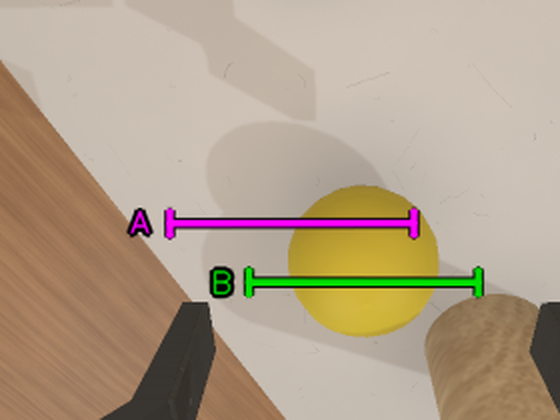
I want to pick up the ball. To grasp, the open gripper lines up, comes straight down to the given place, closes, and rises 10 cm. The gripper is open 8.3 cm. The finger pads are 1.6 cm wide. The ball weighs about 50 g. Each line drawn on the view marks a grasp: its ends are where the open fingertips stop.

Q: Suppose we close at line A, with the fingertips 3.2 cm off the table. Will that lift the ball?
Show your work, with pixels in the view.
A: Open fingertips: (169, 223) and (413, 223)
Way in: a finger hits the ball at (419, 265).
Answer: No
